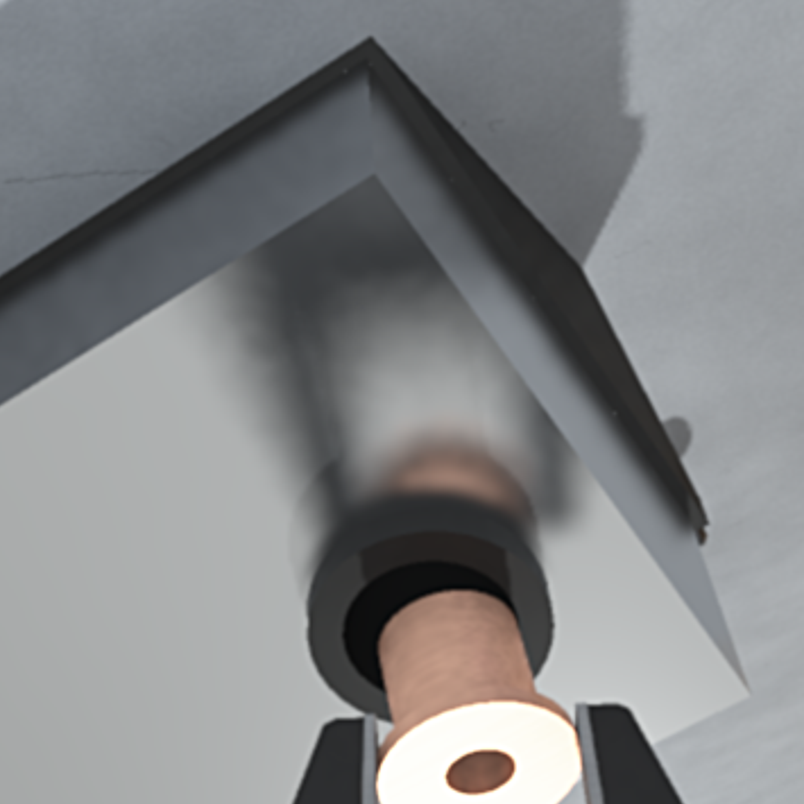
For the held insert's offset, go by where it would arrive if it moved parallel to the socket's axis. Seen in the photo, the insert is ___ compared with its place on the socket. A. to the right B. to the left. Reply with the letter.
A

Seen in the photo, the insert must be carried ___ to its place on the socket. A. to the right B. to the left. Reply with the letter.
B

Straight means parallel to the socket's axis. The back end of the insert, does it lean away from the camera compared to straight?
Yes

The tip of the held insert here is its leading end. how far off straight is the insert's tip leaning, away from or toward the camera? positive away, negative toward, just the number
-9°

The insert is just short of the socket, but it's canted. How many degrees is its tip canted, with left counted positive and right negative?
+6°
